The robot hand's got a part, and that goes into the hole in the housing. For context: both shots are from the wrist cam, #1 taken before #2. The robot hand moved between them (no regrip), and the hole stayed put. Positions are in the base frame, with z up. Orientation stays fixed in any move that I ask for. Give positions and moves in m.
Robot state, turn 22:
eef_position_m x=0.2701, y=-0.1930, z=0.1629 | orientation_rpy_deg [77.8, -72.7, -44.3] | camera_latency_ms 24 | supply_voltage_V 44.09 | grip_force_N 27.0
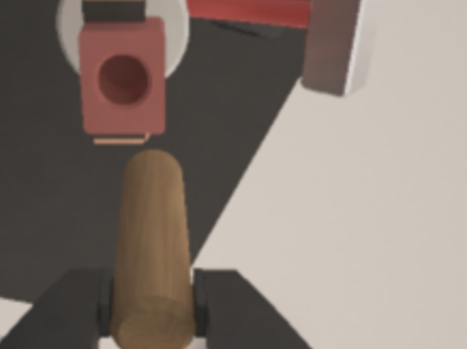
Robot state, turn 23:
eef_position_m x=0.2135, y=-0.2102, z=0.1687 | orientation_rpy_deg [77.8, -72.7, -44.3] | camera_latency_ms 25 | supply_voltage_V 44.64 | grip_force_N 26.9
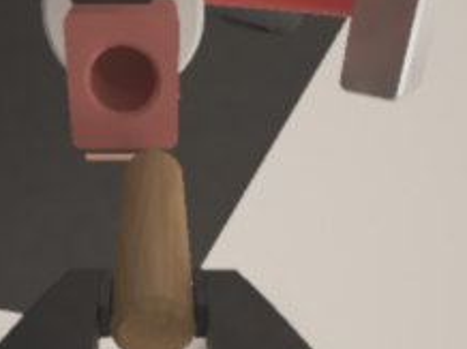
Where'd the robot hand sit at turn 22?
x=0.2701, y=-0.1930, z=0.1629
